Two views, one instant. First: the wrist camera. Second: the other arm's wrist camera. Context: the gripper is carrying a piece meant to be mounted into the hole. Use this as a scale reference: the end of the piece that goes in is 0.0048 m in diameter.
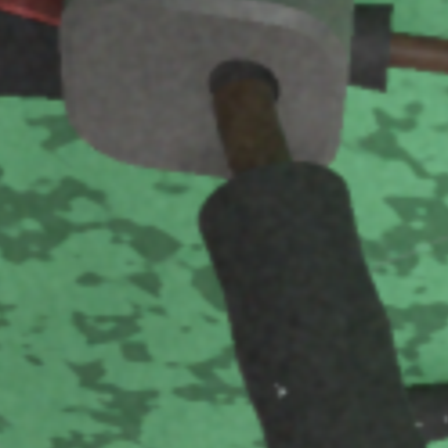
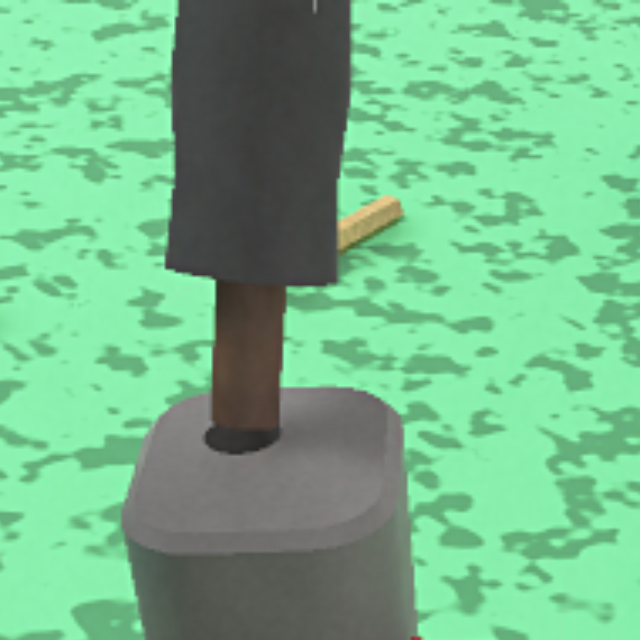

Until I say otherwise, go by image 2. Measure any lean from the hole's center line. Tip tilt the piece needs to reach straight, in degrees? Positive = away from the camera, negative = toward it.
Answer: +17°
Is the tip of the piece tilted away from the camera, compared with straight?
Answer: No
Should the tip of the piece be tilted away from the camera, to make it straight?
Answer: Yes
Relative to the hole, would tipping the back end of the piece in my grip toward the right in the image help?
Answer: No
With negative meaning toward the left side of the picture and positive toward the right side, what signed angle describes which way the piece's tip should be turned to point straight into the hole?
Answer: +11°
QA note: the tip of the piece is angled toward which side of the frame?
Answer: Left
